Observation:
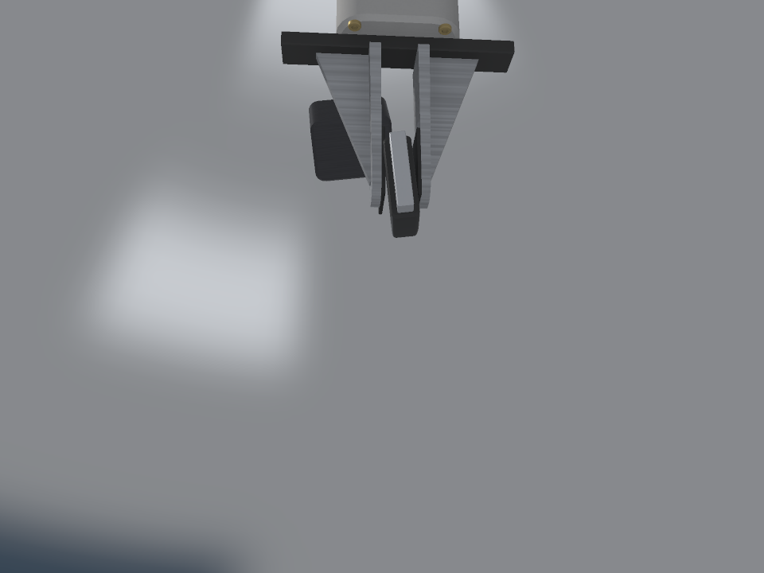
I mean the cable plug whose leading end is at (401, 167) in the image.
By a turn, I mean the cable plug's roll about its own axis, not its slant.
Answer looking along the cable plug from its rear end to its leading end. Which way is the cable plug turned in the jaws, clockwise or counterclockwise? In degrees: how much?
Clockwise, 6°

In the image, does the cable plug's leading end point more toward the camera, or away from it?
Toward
